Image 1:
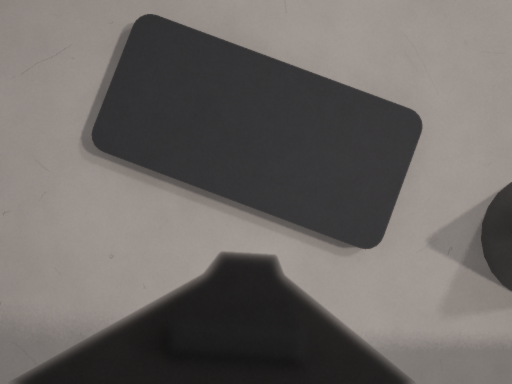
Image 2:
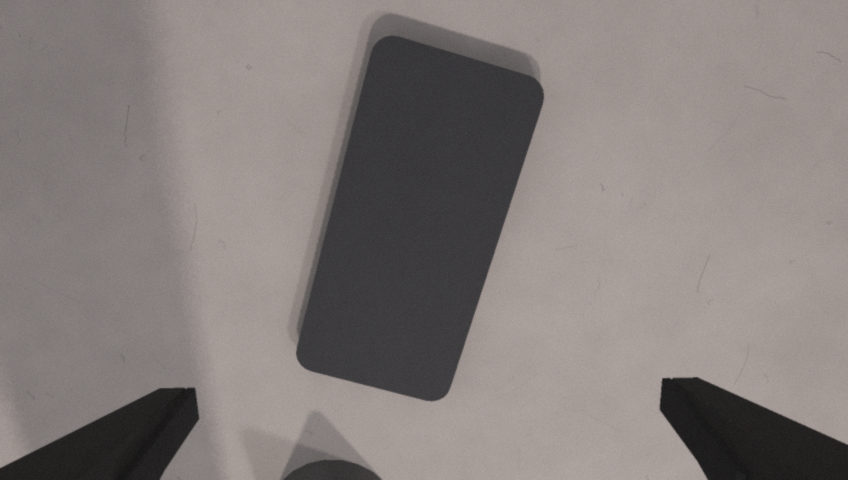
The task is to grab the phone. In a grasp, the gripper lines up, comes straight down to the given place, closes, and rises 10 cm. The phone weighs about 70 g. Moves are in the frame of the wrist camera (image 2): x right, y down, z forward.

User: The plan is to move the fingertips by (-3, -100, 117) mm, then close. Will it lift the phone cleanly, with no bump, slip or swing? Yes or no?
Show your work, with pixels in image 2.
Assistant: Open fingertips: (302, 68) and (535, 63)
Their height above the table: 3 mm
Way in: clear.
The fingers overlap it by 5 mm from their tips.
They meet a corner or a slope.
That's too steep for friction to hold.
Answer: No

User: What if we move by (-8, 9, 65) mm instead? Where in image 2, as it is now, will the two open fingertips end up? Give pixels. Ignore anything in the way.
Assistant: (252, 373) and (551, 367)

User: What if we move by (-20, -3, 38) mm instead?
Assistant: (176, 352) and (526, 345)

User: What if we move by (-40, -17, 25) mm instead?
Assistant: (70, 304) and (451, 297)

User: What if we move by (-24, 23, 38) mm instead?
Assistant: (162, 451) and (512, 444)
